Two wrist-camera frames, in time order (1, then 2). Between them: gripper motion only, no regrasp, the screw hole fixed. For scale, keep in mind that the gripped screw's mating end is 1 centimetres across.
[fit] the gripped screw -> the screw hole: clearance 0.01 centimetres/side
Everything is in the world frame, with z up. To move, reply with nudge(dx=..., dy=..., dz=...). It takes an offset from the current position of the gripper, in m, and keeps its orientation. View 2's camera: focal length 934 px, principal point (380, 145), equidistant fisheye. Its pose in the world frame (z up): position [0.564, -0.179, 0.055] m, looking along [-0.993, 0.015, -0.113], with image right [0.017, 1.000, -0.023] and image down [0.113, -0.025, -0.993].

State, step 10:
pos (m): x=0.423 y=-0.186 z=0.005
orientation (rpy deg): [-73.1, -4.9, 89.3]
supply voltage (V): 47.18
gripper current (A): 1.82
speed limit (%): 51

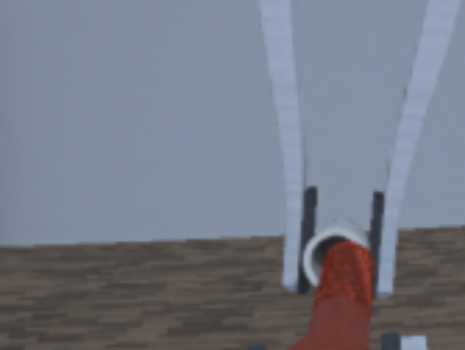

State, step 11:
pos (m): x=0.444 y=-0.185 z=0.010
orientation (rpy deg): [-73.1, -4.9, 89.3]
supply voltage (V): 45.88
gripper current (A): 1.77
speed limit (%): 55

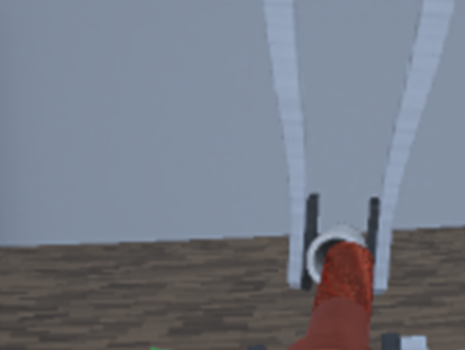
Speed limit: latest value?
55%
